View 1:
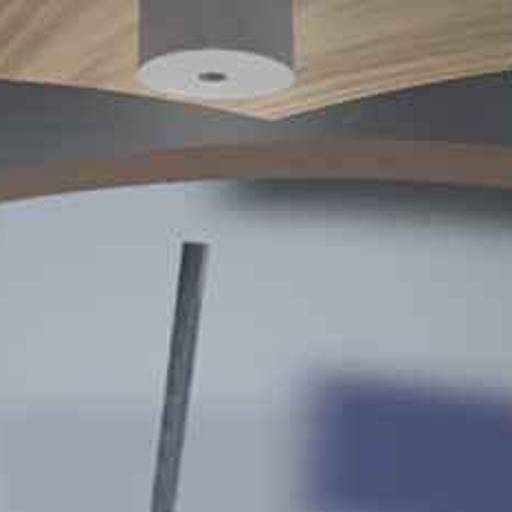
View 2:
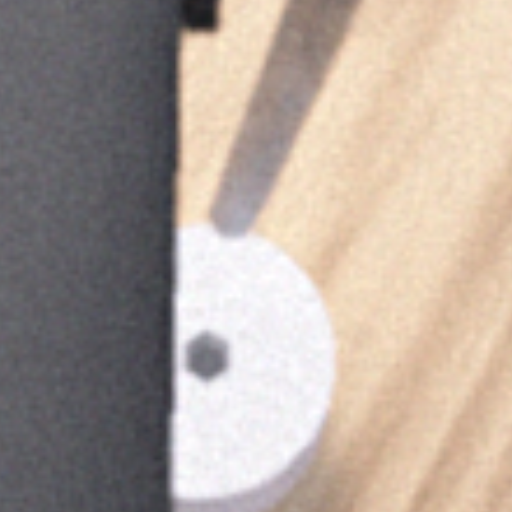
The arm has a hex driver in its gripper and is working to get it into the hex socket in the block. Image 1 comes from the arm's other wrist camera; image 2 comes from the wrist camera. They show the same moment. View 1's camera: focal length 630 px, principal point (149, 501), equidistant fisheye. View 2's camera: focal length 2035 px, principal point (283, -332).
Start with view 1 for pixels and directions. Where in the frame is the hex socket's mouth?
(212, 77)
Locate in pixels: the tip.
(196, 243)
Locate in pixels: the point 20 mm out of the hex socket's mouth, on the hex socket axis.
(212, 181)
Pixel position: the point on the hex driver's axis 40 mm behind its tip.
(169, 455)
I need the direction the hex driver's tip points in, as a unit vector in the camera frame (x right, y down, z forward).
[0.12, -0.95, -0.28]
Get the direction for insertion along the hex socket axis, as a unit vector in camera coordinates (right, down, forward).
[0.01, -0.94, -0.33]
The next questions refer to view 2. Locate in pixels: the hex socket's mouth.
(207, 356)
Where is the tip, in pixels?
(232, 217)
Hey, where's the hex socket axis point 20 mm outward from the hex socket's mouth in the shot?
(206, 301)
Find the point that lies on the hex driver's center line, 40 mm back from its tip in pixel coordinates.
(291, 75)
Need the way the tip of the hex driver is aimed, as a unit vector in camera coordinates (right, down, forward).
[-0.13, 0.50, 0.85]
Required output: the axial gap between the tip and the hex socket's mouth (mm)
31 mm
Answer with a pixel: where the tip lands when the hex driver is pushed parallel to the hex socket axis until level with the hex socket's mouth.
(229, 311)
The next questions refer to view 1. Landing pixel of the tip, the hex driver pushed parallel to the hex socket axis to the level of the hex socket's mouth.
(197, 84)
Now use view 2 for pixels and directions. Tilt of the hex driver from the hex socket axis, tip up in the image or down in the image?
Up
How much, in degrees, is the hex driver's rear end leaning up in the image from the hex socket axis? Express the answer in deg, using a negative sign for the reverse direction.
-3
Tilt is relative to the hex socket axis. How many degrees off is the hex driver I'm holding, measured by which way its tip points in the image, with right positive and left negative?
-6°
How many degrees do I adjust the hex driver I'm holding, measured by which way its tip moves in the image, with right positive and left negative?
6°
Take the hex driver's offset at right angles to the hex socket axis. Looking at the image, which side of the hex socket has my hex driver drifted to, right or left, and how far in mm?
Right, 2 mm
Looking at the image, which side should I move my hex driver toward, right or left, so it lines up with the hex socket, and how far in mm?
Left, 2 mm
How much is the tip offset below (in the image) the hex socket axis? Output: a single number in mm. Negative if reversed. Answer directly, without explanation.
-5
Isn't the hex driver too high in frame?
Yes
